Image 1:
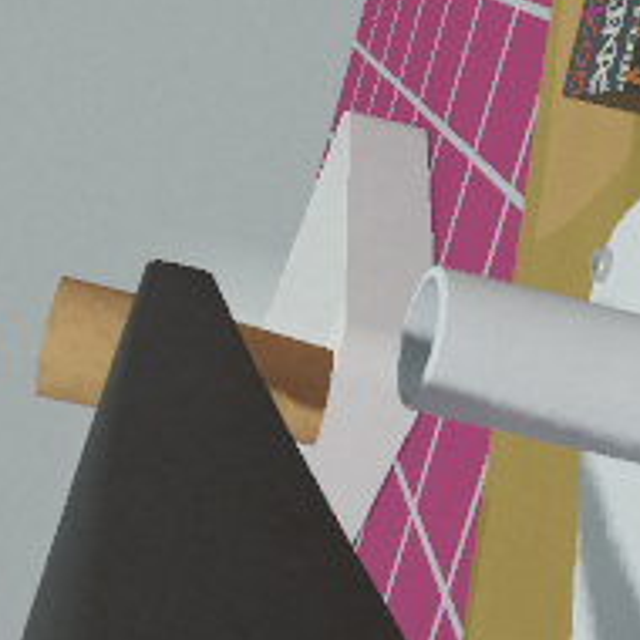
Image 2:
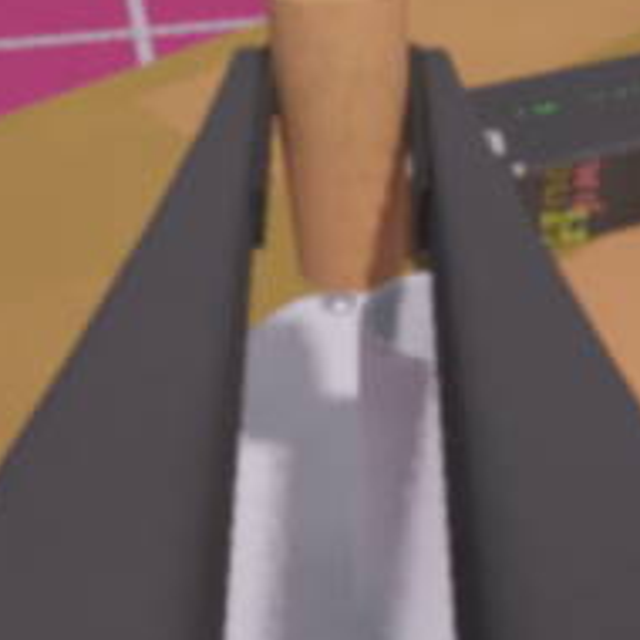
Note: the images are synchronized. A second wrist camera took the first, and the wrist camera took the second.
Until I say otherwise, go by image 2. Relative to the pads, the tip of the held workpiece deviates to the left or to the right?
right

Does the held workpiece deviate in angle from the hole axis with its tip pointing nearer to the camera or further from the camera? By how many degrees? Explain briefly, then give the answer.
Tip at (351, 264)
20 mm back along its center line: (340, 71)
If it were straight, that would be at (353, 78)
The difference has a component of 7.9 px further from the camera
At about 5.21 px/mm, that's 7.9 / 5.21 = 1.5 mm
Its back end leans asin(1.5 / 20) = 4° that way, so its tip points nearer to the camera
So: nearer, 4°

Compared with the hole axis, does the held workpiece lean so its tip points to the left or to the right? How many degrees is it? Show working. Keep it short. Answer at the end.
Tip at (351, 264)
20 mm back along its center line: (340, 71)
If it were straight, that would be at (353, 78)
The difference has a component of 13.3 px to the left
At about 10.94 px/mm, that's 13.3 / 10.94 = 1.2 mm
Its back end leans asin(1.2 / 20) = 3° that way, so its tip points to the right
So: right, 3°

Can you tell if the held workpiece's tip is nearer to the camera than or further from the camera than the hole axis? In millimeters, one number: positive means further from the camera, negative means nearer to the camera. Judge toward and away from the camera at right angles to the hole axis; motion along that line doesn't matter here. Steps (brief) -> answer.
Image 2: tip at (351, 264), hole at (434, 317)
Image 1: tip at (323, 397), hole at (418, 336)
Let g be the gap along the axis, d the offset away from image 2's camera, and s the offset to the right in image 2
s ≈ -8.1 mm
In image 2 it looks 4.5 mm out along the axis: 0.8 g + 0.59 d + 0.02 s = 4.5
In image 1 it looks 8.1 mm out along the axis: 0.97 g + 0.21 d - 0.12 s = 8.1
Solving: g = 8.0 mm, d = -2.9 mm
So: -2.9

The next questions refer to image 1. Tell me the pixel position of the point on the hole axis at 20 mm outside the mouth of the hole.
(231, 291)

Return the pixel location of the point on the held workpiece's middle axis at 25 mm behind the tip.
(90, 344)

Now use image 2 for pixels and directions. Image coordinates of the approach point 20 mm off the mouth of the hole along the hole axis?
(439, 140)

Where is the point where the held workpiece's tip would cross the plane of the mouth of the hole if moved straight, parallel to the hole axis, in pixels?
(351, 334)

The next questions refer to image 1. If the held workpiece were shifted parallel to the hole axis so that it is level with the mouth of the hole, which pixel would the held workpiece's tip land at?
(397, 415)

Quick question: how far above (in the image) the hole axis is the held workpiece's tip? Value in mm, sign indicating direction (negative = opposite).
-8.5
